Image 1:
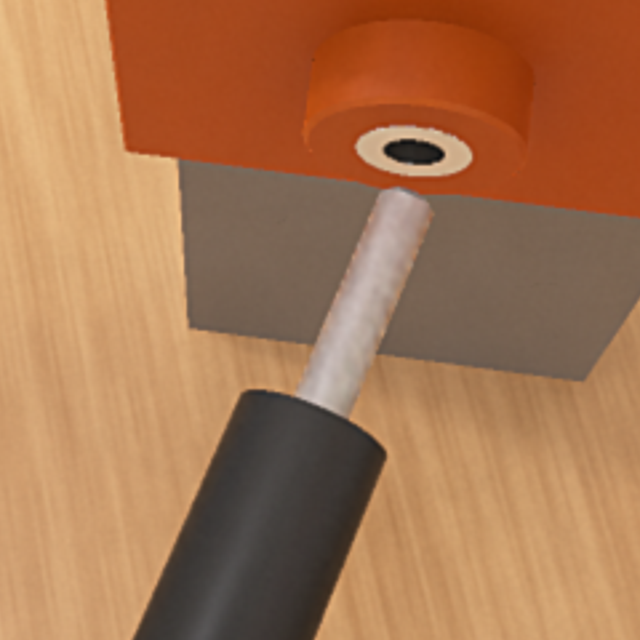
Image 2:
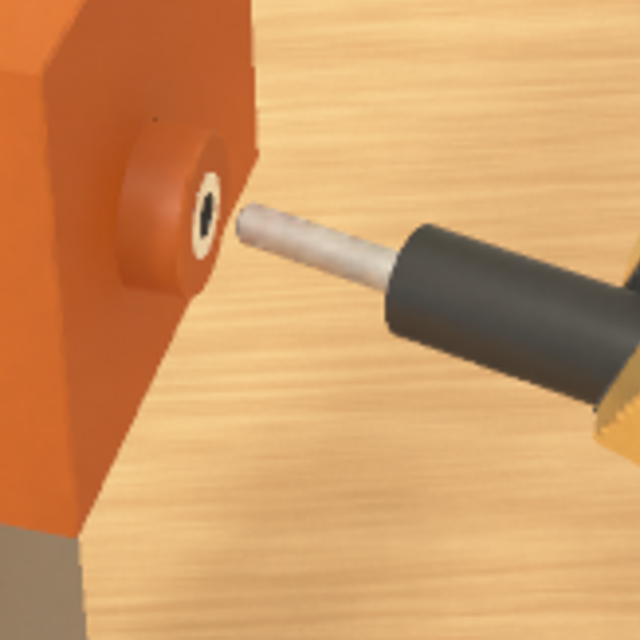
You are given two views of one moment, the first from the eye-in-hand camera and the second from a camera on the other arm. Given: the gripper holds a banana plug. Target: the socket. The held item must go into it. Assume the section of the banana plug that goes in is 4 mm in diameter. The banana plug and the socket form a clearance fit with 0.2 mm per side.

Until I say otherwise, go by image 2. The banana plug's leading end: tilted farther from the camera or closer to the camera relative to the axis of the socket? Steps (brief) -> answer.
If it were straight, the banana plug would be seen about 76° from end-on
It's seen about 64° from end-on
Its rear end leans 76 - 64 = 12° closer to the camera, so its leading end points farther from the camera
=> Farther

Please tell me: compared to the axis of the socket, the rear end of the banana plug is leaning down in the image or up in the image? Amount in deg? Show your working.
Leading end at (242, 221)
30 mm back along its center line: (533, 321)
If it were straight, that would be at (564, 273)
The difference has a component of 51.5 px down in the image
At about 11.33 px/mm, that's 51.5 / 11.33 = 4.5 mm
Its rear end leans asin(4.5 / 30) = 9° that way, so its leading end points up in the image
=> Down, 9°
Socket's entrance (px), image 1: (413, 151)
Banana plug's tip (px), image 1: (408, 198)
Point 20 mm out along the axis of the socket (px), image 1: (384, 424)
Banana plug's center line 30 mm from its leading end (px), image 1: (242, 595)
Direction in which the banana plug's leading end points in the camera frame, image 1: [0.40, -0.84, 0.36]
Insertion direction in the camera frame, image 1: [0.15, -0.91, 0.38]
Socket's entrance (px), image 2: (205, 215)
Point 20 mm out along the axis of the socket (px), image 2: (416, 249)
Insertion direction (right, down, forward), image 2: [-0.93, -0.11, 0.35]
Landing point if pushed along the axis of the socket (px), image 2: (205, 215)
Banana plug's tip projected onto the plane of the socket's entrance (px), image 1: (413, 151)

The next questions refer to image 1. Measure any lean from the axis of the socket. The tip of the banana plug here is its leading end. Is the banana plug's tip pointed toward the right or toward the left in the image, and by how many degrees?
Toward the right, 15°
